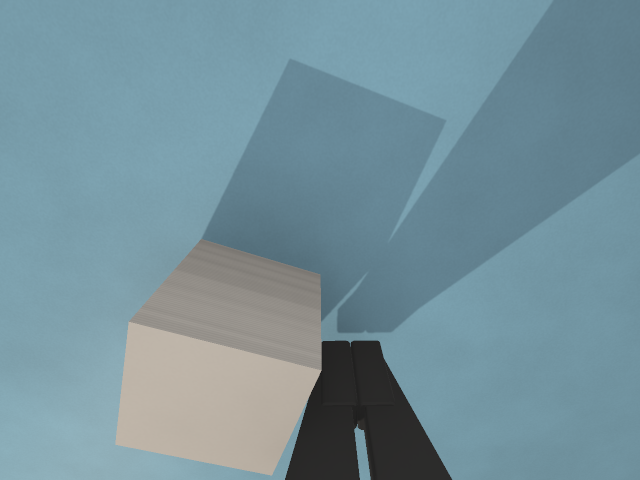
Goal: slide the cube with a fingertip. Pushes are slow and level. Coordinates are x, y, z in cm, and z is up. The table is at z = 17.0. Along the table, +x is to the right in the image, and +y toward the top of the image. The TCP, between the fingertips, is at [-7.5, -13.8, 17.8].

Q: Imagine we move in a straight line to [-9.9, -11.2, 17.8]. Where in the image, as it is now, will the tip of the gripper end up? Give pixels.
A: [277, 290]

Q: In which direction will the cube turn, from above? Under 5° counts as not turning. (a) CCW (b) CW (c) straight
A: a

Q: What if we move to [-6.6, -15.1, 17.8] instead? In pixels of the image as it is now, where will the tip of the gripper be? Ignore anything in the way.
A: [370, 377]

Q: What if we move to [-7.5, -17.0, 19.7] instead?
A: [351, 463]

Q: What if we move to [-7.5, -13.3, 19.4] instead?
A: [355, 379]

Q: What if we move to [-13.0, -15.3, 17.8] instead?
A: [203, 382]
